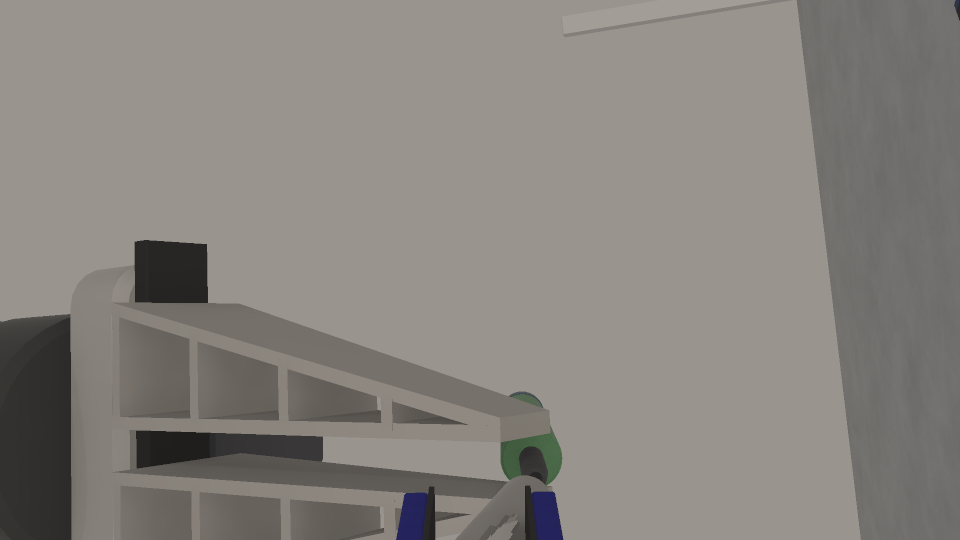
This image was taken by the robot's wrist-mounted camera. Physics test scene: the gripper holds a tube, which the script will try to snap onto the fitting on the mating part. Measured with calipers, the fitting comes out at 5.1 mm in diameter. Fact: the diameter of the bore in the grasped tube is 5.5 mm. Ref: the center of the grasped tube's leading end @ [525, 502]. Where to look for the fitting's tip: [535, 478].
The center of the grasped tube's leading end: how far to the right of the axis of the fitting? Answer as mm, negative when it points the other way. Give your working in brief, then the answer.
Leading end at [525, 502], fitting at [535, 478]
Gap along the axis ≈ 16.6 mm
Pushed straight on, it lands at [523, 483]
Its miss has a component of 12.1 px to the left
Scale that way ≈ 5.54 px/mm
Offset = 12.1 / 5.54 = 2.2 mm
=> -2.2

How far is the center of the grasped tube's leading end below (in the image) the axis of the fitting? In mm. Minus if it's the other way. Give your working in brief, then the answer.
Leading end at [525, 502], fitting at [535, 478]
Gap along the axis ≈ 16.6 mm
Pushed straight on, it lands at [523, 483]
Its miss has a component of 4.9 px toward the bottom of the picture
Scale that way ≈ 5.59 px/mm
Offset = 4.9 / 5.59 = 0.9 mm
=> 0.9

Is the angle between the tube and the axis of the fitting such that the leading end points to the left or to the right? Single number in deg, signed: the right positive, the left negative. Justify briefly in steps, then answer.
Leading end at [525, 502]
20 mm back along its center line: [506, 529]
If it were straight, that would be at [529, 530]
The difference has a component of 23.1 px to the left
At about 7.06 px/mm, that's 23.1 / 7.06 = 3.3 mm
Its rear end leans asin(3.3 / 20) = 9° that way, so its leading end points to the right
=> 9
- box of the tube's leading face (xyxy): [499, 475, 552, 529]
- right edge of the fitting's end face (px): [546, 478]
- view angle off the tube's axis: 14°
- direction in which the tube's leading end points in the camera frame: [0.18, 0.05, 0.98]
